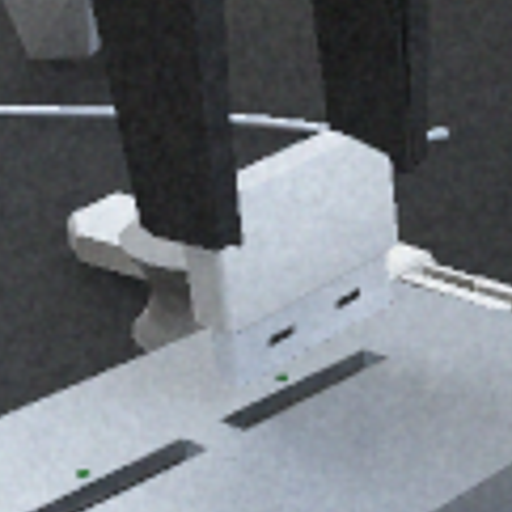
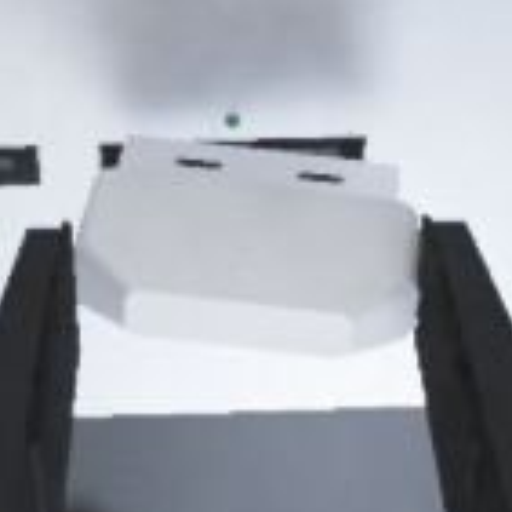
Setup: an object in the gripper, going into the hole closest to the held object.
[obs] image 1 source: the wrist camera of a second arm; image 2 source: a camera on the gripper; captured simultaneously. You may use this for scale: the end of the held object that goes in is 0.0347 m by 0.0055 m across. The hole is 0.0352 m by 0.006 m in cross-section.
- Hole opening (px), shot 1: (307, 388)
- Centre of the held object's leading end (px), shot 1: (307, 340)
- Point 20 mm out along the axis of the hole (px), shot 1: (300, 273)
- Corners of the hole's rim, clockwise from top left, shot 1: (218, 420), (363, 349), (389, 357), (245, 430)
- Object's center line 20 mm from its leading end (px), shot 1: (293, 232)
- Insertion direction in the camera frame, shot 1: [0.06, 0.98, 0.20]
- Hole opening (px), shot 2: (232, 159)
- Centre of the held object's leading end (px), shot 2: (261, 166)
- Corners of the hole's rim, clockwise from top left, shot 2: (98, 143), (366, 135), (364, 174), (100, 182)
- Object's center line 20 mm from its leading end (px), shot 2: (247, 257)
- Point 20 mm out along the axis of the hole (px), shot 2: (239, 240)
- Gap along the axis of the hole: 7 mm
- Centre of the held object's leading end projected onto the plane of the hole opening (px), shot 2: (258, 141)
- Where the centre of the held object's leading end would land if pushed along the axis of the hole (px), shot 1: (309, 377)
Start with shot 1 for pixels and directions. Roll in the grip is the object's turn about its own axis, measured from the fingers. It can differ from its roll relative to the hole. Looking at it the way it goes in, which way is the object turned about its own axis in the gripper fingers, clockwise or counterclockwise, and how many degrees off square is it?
5° clockwise
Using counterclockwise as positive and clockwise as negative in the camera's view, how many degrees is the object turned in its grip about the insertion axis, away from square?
-5°
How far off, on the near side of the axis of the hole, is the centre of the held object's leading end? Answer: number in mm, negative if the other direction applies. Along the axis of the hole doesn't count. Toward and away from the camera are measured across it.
-4
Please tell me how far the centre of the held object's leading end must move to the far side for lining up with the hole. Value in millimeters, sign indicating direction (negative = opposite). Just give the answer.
-4
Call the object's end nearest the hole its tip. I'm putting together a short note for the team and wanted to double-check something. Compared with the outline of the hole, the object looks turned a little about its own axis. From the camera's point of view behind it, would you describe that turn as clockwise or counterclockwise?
Clockwise
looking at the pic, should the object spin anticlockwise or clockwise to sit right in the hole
anticlockwise
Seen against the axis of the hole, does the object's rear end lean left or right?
Left
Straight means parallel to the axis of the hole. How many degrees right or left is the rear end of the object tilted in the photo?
4° left.
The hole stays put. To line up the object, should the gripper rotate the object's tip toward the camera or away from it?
Rotate the tip 7° toward the camera.
